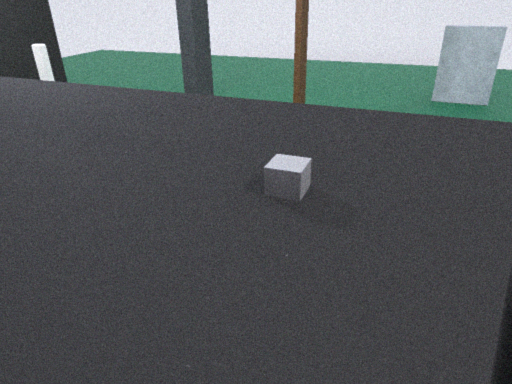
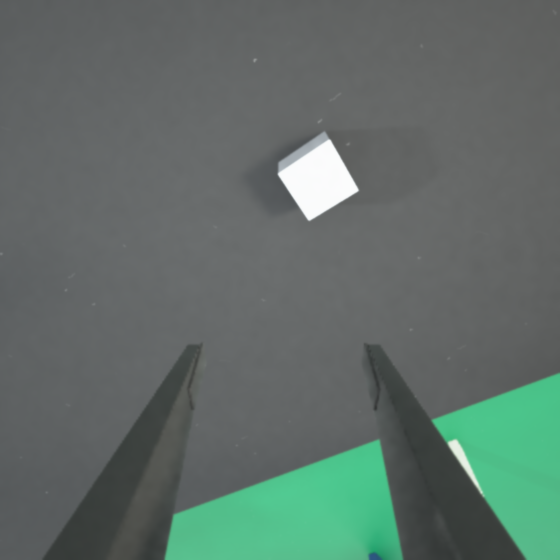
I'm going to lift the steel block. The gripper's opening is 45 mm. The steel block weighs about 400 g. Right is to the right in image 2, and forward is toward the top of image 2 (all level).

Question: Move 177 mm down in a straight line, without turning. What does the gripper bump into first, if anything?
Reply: The steel block
